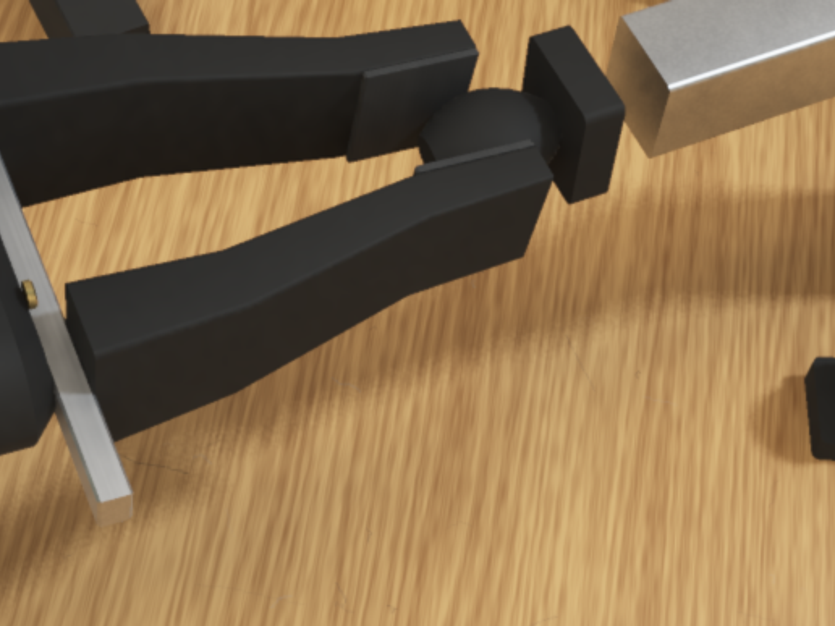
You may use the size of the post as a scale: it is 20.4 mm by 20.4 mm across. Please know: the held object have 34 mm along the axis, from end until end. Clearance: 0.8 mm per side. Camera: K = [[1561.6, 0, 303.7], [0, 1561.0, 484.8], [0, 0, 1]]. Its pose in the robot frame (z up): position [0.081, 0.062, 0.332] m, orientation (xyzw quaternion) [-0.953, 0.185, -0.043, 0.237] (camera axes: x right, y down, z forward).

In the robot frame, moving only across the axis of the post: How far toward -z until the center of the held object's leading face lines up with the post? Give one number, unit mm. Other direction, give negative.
-4
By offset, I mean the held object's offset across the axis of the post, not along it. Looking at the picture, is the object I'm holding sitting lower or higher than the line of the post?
lower
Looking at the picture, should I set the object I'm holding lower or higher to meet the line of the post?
higher
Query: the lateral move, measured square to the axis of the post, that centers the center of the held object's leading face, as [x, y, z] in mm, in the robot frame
[0.0, -1.9, 4.4]
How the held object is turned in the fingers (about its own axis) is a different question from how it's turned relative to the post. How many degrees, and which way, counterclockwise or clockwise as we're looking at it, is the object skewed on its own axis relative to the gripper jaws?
3 degrees counterclockwise
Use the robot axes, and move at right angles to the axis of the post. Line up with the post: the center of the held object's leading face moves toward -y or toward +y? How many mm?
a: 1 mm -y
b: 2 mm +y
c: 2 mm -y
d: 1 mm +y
c
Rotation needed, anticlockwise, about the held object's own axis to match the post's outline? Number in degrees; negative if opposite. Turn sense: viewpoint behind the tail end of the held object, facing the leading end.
-3
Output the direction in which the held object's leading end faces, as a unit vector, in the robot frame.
[1.00, -0.01, -0.01]
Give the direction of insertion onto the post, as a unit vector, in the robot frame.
[1.00, 0.00, 0.00]
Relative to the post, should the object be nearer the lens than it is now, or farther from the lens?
Nearer
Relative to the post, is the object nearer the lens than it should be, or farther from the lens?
Farther
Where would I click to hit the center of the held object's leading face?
(588, 109)
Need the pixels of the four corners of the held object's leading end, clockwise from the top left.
(569, 20), (627, 107), (608, 196), (553, 111)
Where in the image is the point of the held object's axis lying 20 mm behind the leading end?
(495, 138)
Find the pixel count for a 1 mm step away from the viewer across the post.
2.3
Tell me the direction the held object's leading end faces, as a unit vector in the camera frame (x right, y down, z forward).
[0.93, -0.32, 0.17]
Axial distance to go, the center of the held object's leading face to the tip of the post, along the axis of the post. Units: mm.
8 mm
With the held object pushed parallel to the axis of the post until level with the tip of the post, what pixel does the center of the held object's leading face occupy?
(626, 97)
